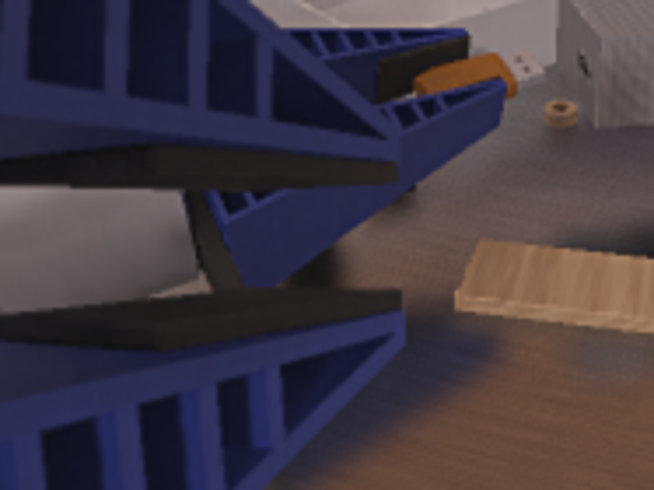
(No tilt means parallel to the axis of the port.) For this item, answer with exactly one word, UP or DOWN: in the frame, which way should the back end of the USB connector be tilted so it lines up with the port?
UP
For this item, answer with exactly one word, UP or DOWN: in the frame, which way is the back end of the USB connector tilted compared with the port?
DOWN
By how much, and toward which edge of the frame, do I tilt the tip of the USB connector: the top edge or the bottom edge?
10° toward the bottom edge
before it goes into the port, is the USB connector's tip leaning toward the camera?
no
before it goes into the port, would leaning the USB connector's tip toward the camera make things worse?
no
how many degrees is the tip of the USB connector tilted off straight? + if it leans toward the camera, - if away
-15°
